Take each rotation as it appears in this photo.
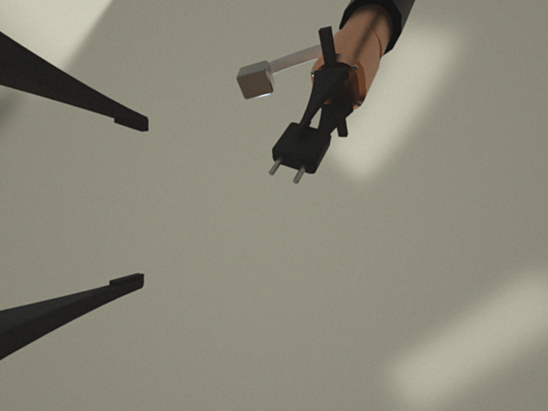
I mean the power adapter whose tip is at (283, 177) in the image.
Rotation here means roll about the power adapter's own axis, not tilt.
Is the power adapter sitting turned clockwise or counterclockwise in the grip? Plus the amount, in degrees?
18° clockwise
